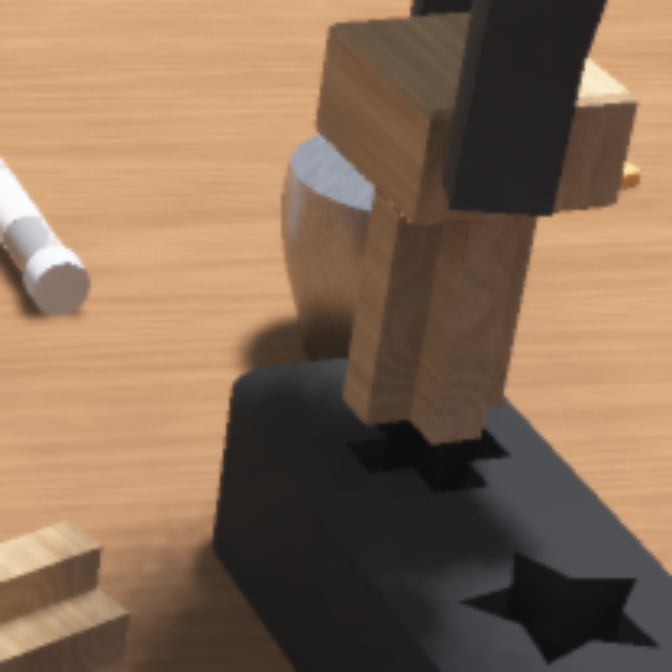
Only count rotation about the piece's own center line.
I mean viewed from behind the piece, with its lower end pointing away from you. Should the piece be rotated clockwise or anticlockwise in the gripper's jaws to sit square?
clockwise

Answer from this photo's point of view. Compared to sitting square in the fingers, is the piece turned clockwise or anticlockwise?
anticlockwise
